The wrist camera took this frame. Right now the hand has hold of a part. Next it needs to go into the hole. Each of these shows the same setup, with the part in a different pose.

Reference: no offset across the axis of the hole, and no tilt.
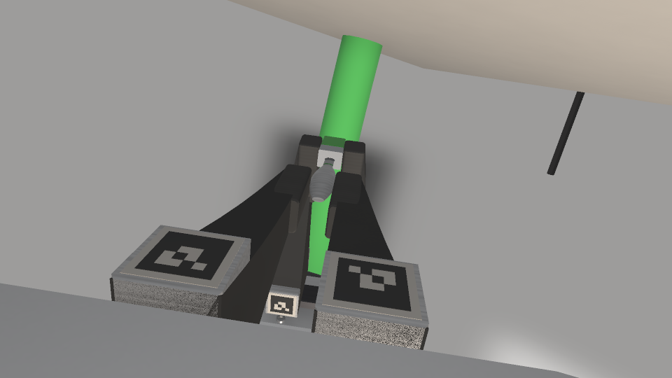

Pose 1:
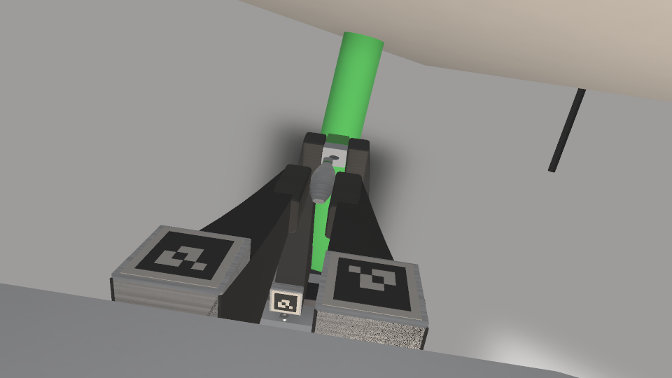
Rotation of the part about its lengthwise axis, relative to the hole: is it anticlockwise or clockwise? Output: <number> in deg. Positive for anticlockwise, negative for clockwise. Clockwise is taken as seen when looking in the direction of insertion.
0
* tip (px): [328, 158]
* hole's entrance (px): [334, 157]

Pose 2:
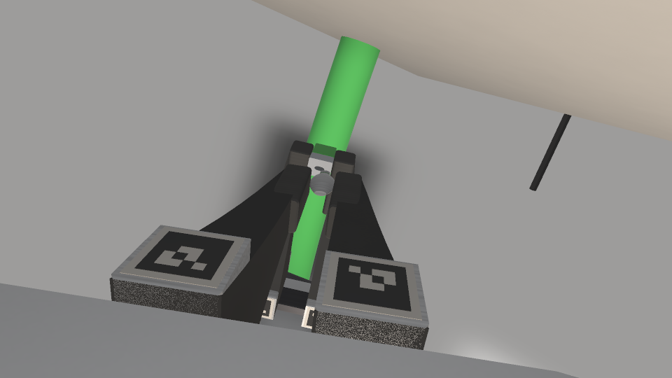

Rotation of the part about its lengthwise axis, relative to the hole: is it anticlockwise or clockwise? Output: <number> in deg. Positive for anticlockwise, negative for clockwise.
5
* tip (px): [325, 172]
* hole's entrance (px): [319, 168]
